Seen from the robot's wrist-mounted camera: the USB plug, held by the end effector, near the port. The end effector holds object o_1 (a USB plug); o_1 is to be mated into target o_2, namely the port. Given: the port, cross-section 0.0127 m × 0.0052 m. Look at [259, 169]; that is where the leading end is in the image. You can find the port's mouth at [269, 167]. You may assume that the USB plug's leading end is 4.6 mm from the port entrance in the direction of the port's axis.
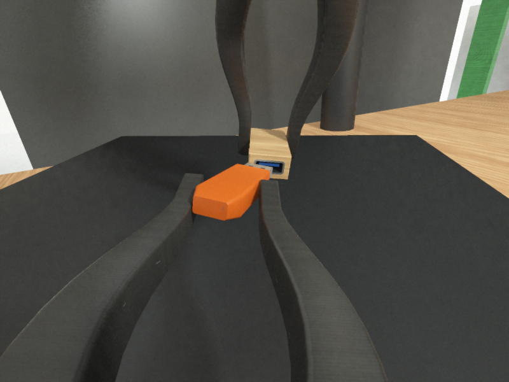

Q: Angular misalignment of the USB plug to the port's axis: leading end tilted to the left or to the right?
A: Right
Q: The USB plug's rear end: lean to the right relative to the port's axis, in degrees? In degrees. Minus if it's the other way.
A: -15
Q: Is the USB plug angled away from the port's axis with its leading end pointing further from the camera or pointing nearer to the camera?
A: Further
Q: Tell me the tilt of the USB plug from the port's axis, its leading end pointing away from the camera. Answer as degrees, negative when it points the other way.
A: 15
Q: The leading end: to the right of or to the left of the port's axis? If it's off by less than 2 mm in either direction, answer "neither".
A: Left
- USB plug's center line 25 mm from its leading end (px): [241, 183]
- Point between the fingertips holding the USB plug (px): [231, 184]
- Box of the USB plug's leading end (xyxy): [246, 162, 273, 176]
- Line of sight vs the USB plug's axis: 19°
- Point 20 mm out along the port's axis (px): [271, 188]
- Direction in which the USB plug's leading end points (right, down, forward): [0.28, -0.28, 0.92]
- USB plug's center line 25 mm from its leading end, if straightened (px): [260, 199]
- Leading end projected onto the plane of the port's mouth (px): [259, 165]
